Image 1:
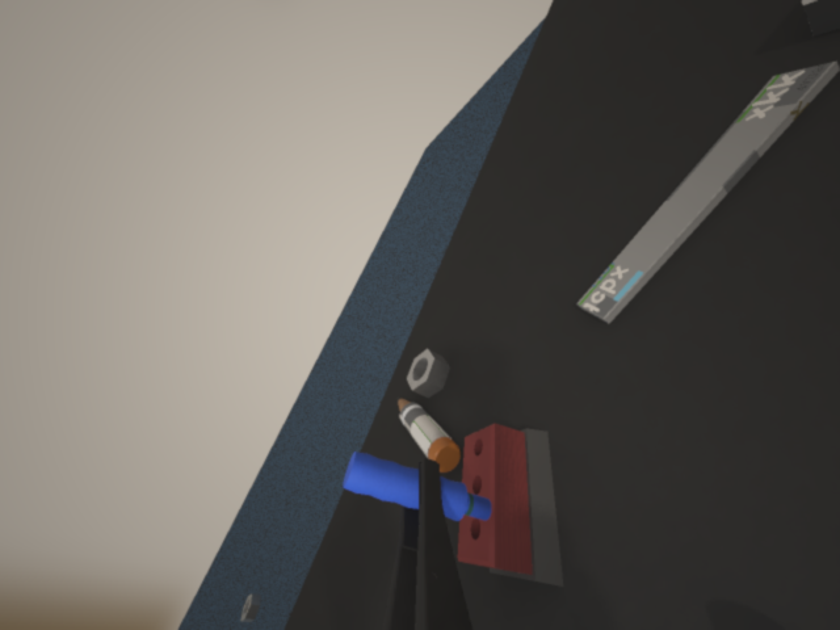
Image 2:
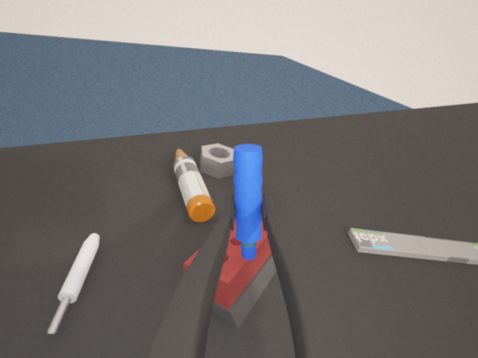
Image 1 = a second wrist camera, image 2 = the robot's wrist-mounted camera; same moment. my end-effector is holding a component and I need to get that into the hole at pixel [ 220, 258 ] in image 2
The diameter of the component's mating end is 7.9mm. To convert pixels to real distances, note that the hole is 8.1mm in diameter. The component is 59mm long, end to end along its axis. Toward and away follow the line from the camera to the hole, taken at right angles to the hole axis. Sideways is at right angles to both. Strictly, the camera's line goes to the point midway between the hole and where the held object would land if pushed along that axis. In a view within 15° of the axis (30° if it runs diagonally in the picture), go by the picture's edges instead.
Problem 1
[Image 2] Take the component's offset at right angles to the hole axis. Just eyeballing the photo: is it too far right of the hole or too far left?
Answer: It's too far right.
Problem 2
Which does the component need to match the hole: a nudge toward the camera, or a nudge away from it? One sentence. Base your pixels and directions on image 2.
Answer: It needs a nudge away from the camera.
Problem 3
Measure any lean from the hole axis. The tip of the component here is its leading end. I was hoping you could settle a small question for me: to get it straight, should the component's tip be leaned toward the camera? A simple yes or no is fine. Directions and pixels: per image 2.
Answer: No
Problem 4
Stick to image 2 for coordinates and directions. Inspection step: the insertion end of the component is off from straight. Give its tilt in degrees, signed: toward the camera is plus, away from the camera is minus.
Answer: 2°
